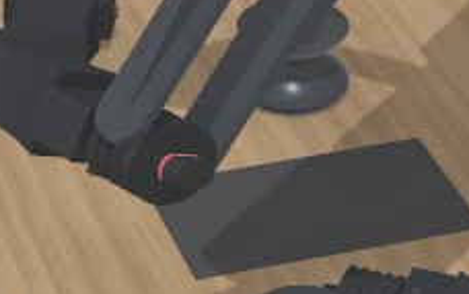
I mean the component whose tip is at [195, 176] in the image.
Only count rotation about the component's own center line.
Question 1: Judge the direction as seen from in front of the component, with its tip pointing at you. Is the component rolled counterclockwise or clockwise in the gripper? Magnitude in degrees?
Counterclockwise, 21°
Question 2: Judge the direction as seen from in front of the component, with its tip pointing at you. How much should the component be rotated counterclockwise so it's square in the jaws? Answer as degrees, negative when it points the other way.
-21
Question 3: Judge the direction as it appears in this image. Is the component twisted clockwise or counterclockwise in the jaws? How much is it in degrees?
Counterclockwise, 21°
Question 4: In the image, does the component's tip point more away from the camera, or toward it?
Toward
